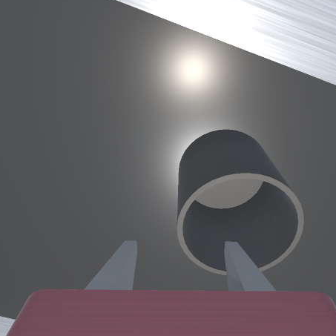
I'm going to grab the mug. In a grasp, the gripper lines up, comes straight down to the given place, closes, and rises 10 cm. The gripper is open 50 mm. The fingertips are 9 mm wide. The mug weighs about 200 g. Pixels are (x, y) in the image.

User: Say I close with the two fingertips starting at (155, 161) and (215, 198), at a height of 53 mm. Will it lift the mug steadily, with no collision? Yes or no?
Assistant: Yes
